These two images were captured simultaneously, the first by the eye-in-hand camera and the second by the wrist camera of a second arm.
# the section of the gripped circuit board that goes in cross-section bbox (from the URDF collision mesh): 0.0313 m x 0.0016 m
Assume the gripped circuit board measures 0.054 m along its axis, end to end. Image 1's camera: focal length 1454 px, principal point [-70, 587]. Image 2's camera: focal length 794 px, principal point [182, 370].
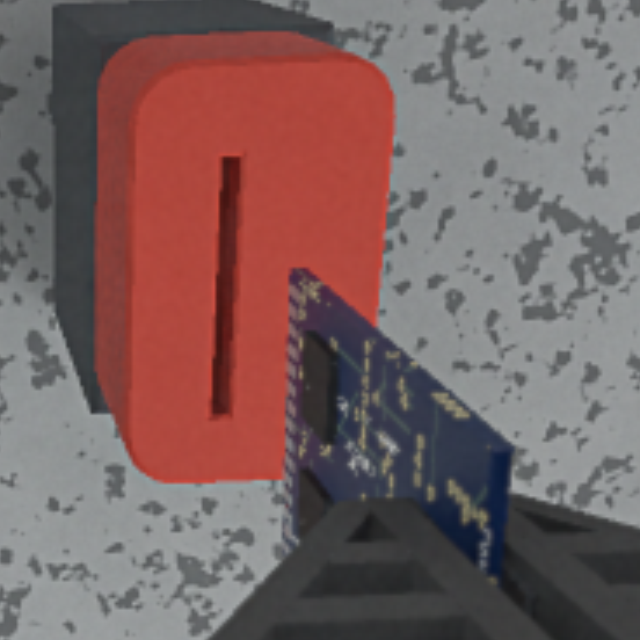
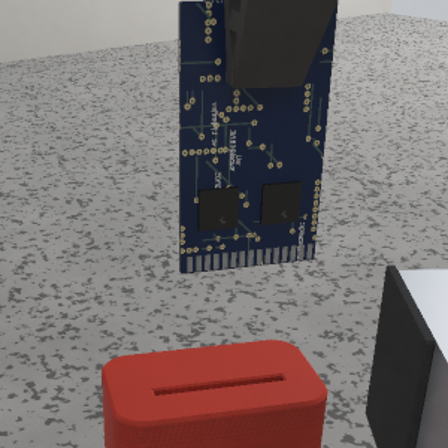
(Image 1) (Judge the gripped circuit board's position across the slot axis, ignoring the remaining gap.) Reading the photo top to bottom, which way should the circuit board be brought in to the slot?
Toward the top
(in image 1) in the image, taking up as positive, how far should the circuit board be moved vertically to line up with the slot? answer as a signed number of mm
+5.7 mm
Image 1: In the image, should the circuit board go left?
Yes
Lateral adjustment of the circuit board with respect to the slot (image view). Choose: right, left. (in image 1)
Left
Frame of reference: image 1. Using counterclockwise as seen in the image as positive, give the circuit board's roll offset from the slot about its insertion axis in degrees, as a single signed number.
1.9
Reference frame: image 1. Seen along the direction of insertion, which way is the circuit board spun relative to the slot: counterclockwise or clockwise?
It's spun counterclockwise.
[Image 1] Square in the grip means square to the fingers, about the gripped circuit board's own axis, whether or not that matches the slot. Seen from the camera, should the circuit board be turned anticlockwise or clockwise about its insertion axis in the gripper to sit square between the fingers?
Clockwise
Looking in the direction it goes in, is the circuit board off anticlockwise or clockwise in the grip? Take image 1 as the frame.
anticlockwise
